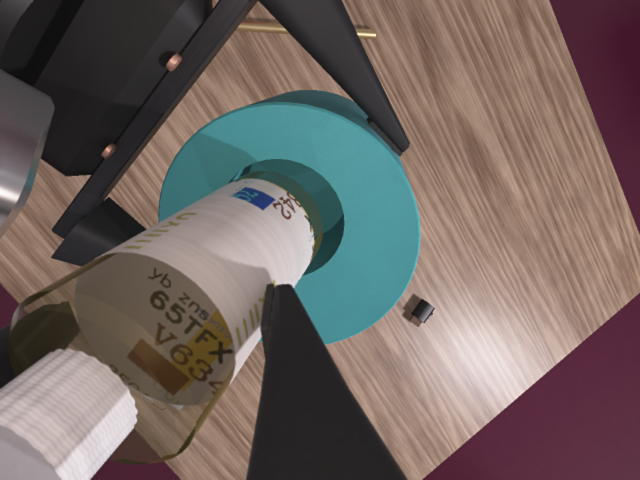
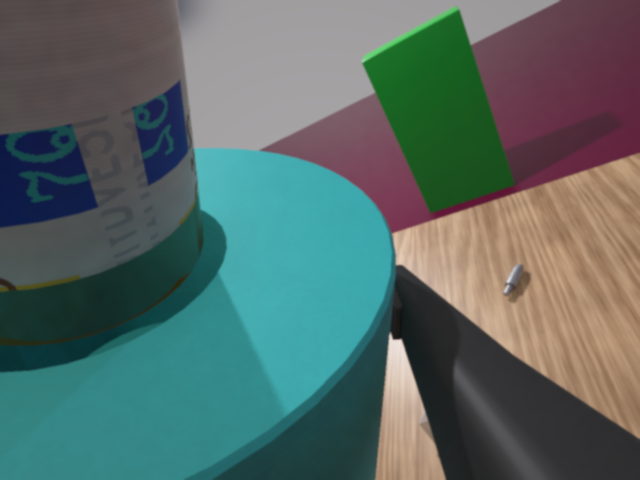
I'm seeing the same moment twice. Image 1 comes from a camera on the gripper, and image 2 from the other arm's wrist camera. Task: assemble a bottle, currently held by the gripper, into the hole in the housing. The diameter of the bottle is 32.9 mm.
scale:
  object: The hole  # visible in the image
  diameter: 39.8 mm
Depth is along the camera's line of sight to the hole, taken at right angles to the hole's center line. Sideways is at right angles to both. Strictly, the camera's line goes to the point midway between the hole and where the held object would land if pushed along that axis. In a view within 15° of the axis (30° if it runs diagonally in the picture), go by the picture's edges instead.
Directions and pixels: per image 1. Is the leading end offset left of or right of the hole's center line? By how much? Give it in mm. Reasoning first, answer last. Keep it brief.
Leading end at [272, 222], hole at [280, 222]
Gap along the axis ≈ 2.7 mm
Pushed straight in, it lands at [274, 219]
Its miss has a component of 7.0 px left
Scale that way ≈ 3.22 px/mm
Offset = 7.0 / 3.22 = 2.2 mm
=> 2.2 mm left

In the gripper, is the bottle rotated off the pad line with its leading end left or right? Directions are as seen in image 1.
right

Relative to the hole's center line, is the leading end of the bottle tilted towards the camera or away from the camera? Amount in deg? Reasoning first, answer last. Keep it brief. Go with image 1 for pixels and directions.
If it were straight, the bottle would be seen about 25° from end-on
It's seen about 31° from end-on
Its rear end leans 31 - 25 = 6° away from the camera, so its leading end points towards the camera
=> 6° towards
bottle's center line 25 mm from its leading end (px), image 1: [234, 257]
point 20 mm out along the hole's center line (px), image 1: [266, 249]
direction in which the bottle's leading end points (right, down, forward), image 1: [0.27, -0.40, 0.88]
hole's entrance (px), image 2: [93, 262]
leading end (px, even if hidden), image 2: [84, 255]
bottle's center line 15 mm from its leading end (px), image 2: [49, 162]
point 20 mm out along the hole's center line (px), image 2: [35, 131]
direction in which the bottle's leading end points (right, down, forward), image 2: [-0.10, 0.76, 0.64]
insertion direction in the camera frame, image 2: [0.03, 0.83, 0.55]
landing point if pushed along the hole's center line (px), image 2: [91, 270]
